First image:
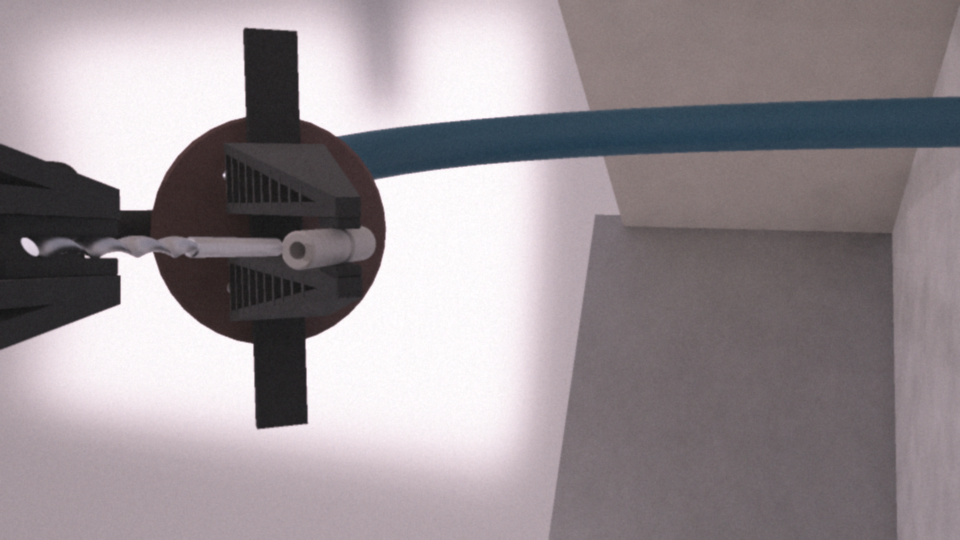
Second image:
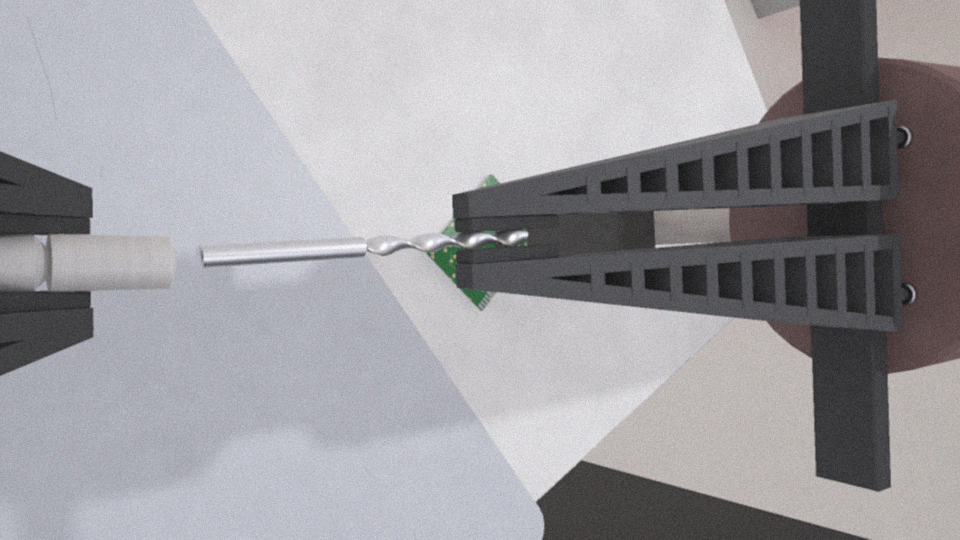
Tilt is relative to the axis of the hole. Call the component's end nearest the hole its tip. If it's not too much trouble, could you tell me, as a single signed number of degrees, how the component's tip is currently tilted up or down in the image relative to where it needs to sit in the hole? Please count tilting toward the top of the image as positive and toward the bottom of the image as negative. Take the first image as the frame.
-3°

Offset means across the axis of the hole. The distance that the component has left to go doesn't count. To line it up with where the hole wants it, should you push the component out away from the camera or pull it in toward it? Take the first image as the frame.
Pull in

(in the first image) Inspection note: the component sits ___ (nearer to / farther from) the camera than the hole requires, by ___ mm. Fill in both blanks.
Farther from, 2.4 mm

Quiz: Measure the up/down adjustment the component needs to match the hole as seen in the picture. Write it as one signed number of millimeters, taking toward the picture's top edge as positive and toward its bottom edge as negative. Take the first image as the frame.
-1.0 mm

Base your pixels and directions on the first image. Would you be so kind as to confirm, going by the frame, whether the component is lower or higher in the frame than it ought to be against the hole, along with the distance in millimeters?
Higher, 1.0 mm

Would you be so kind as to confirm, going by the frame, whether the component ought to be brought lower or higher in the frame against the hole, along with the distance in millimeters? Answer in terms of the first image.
Lower, 1.0 mm
